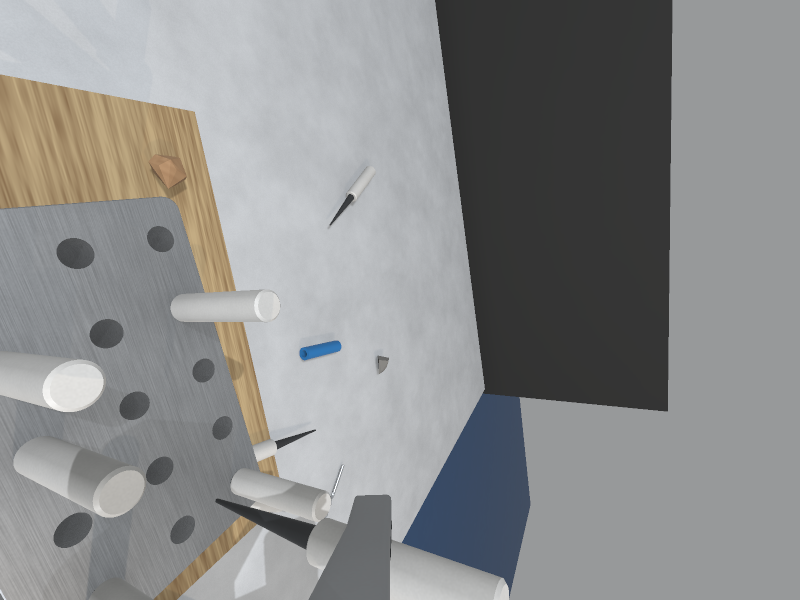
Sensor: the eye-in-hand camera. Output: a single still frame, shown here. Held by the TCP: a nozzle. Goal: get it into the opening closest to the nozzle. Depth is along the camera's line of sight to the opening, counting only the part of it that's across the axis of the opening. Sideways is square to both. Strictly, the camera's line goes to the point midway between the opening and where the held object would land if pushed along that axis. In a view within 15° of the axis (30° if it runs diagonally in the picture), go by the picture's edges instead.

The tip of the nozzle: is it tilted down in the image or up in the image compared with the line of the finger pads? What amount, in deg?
0°
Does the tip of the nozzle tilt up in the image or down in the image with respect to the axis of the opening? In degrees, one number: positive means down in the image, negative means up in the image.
-1
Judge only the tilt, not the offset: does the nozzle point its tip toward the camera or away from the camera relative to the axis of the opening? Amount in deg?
1° away
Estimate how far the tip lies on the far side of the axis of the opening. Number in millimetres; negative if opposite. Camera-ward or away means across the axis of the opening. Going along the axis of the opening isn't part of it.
-0.7
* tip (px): (217, 500)
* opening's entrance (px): (160, 470)
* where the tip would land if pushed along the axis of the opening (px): (154, 477)
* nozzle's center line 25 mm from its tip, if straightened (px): (262, 517)
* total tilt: 1°
